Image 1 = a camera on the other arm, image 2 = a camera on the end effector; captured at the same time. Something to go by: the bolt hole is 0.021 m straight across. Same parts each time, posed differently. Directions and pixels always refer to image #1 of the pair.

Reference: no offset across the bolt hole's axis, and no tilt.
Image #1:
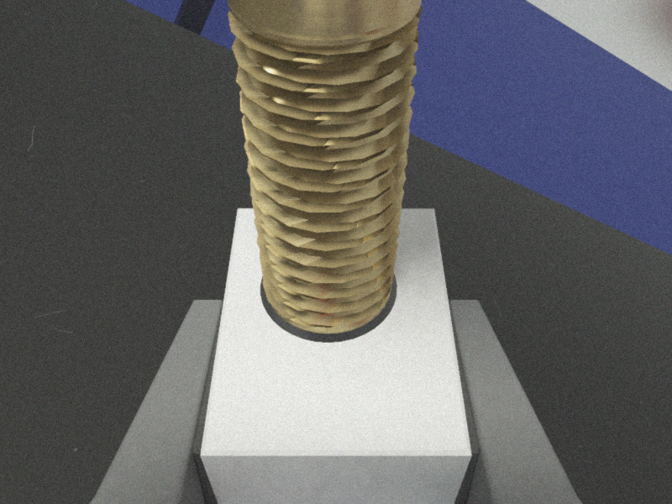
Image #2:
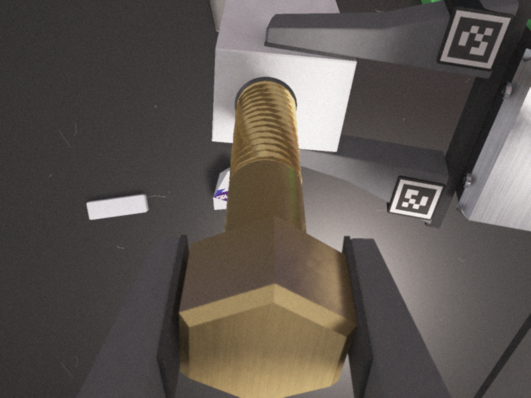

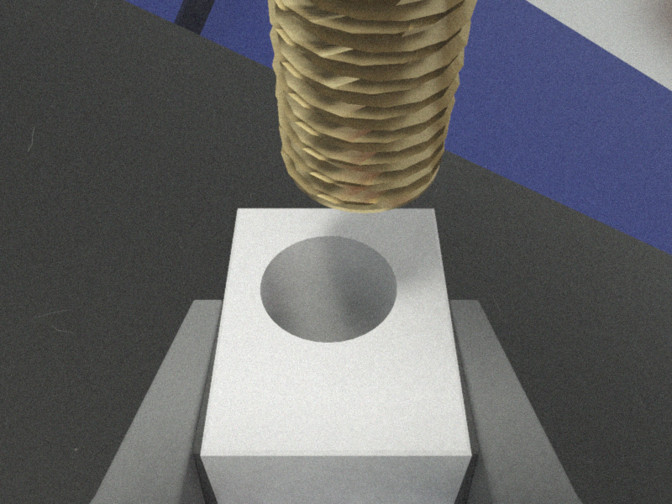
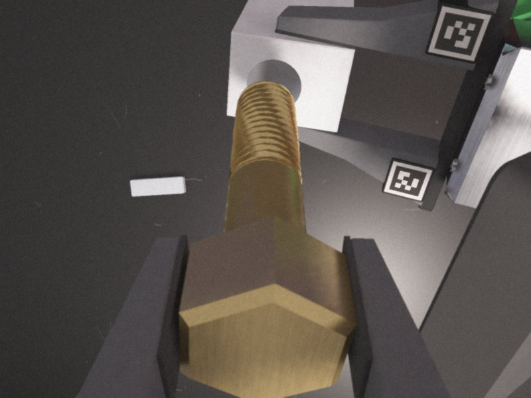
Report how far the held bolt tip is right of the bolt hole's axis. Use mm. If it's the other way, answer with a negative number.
4.4

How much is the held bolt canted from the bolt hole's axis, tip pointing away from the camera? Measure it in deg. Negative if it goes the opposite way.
7.3

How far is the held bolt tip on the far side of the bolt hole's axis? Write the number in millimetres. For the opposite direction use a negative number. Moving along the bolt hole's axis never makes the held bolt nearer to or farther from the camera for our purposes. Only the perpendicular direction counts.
0.3
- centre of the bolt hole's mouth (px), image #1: (328, 285)
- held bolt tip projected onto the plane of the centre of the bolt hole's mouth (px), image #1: (356, 284)

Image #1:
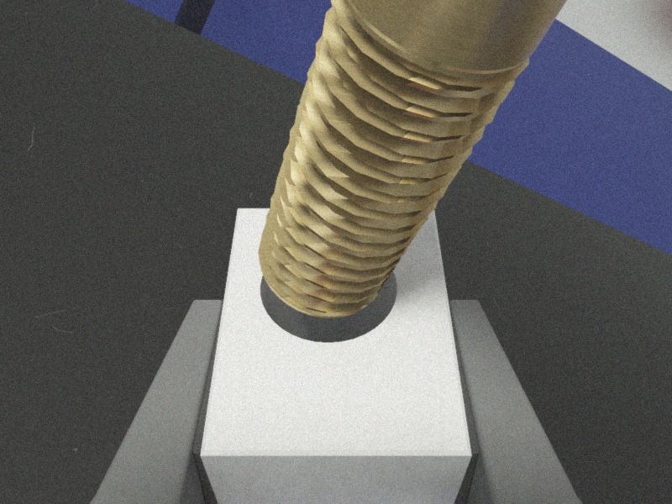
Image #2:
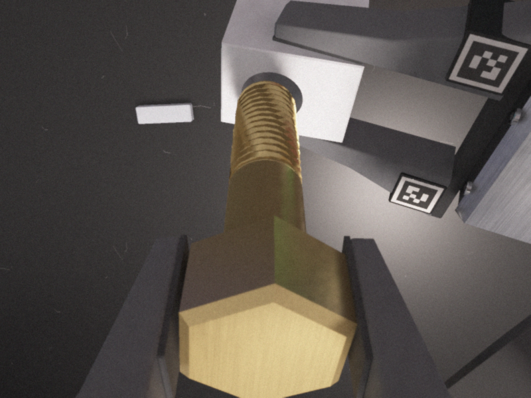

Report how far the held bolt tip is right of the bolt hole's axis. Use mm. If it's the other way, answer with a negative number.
-1.0

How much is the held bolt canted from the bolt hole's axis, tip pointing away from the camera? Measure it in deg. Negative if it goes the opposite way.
8.5

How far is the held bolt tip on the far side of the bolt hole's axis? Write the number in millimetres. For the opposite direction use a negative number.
1.4
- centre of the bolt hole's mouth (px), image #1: (328, 285)
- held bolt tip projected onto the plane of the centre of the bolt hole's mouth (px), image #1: (321, 278)

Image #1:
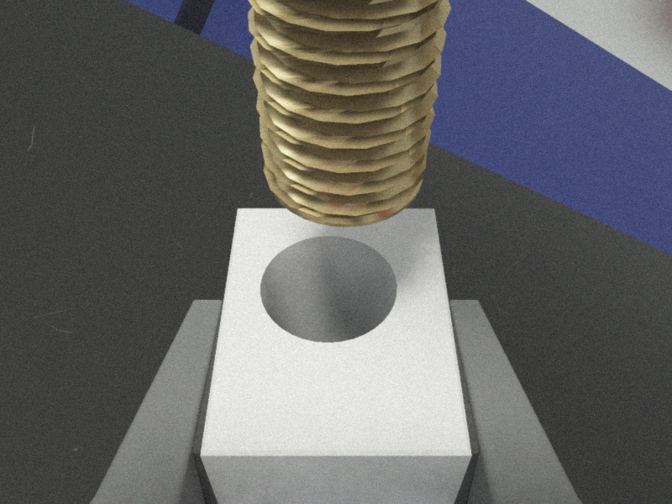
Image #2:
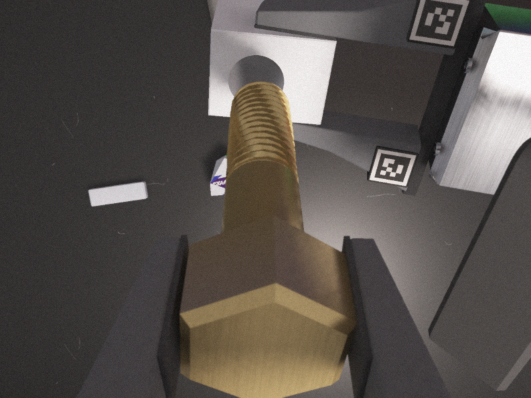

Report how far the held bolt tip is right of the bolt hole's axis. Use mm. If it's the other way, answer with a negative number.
2.2

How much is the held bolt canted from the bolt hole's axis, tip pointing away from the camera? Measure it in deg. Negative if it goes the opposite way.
0.8

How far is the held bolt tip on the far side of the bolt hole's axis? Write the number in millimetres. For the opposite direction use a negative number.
-1.4
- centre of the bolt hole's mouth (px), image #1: (328, 285)
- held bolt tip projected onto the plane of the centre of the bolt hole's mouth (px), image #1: (343, 292)

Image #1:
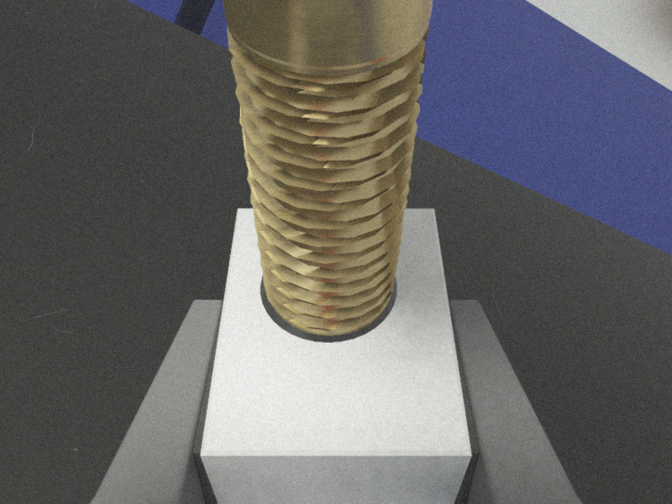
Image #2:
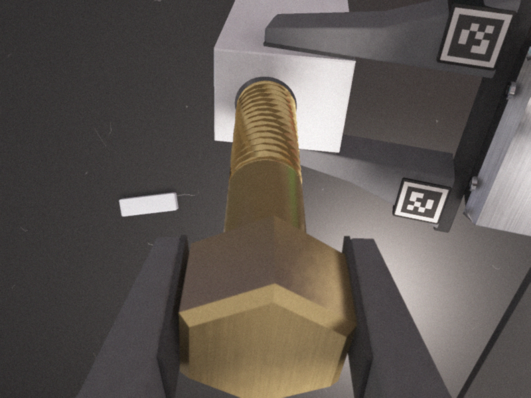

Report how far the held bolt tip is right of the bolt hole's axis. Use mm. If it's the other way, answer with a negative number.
0.2

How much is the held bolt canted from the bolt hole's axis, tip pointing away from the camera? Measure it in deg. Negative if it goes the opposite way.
4.9

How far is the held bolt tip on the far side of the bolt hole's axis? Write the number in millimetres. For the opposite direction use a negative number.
-0.1
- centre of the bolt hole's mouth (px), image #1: (328, 285)
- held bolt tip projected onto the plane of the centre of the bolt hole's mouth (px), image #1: (329, 286)

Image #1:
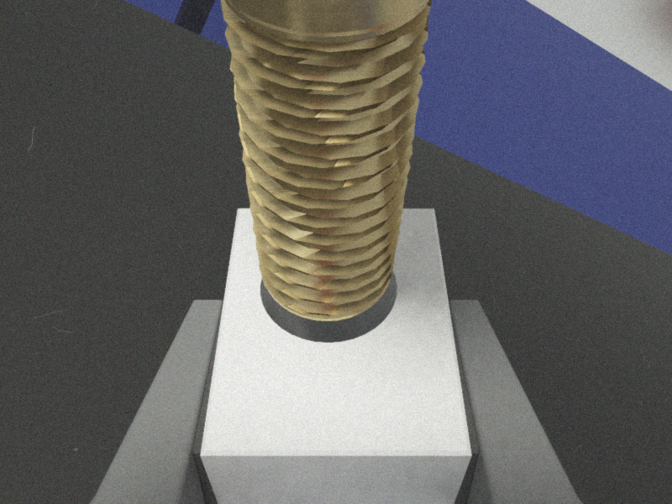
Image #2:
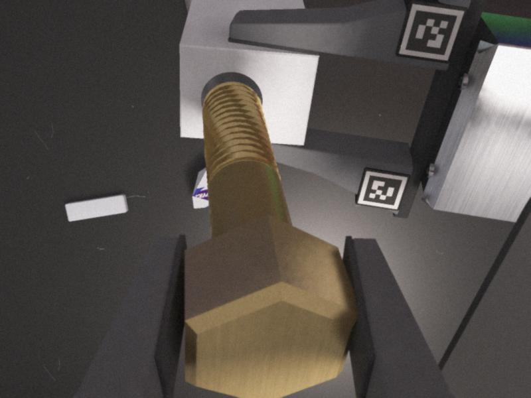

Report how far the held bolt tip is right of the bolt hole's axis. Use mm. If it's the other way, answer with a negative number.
-0.2

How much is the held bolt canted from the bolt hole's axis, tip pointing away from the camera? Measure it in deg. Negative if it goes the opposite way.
5.6
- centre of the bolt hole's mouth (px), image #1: (328, 285)
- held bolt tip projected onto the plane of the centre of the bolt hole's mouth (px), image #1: (327, 285)
